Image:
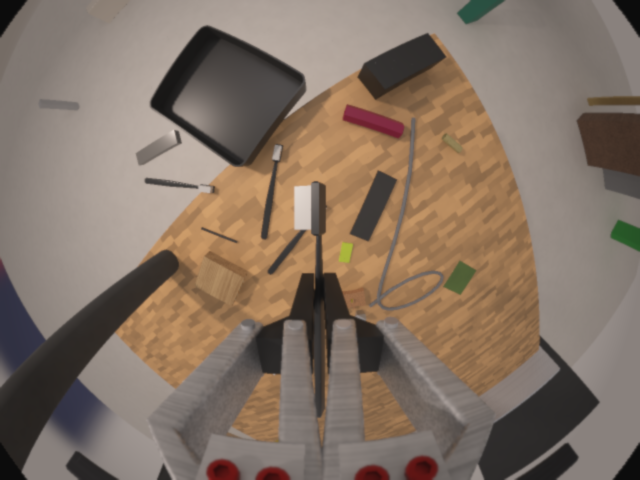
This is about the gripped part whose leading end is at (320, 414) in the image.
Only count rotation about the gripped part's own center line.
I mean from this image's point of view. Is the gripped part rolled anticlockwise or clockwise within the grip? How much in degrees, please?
Clockwise, 19°
